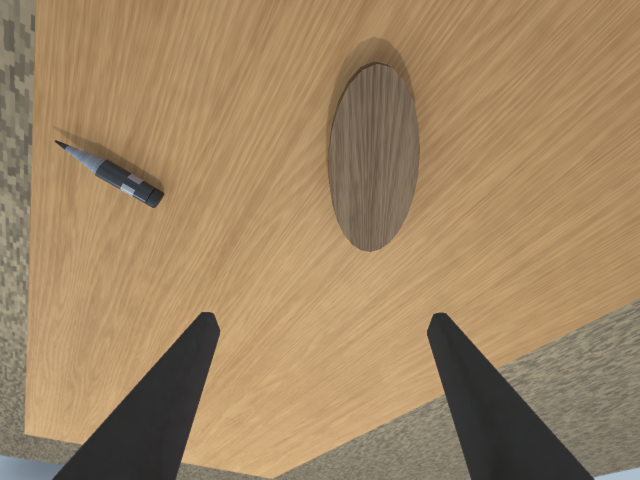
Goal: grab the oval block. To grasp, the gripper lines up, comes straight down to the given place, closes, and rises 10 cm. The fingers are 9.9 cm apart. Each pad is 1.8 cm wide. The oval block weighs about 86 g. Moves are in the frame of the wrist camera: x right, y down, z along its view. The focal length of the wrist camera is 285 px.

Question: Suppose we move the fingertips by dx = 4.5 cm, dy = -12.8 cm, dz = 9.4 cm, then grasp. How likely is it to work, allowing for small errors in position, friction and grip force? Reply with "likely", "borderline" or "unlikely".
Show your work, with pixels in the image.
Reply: Open fingertips: (315, 127) and (440, 127)
Their height above the table: 0.7 cm
Way in: clear.
The fingers overlap it by 0.8 cm from their tips.
Width at the pads: 6.9 cm
Once gripped, the pads press on it about 10° from head-on.
Weight: about 86 g
Center of mass: (372, 173), 3.9 cm horizontally from the middle of where it's gripped
The pads can hold that.
Answer: likely

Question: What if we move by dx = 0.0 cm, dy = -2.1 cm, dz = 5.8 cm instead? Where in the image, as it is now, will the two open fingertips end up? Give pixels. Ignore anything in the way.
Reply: (248, 265) and (396, 265)

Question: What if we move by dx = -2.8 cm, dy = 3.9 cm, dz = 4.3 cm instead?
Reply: (196, 364) and (356, 365)
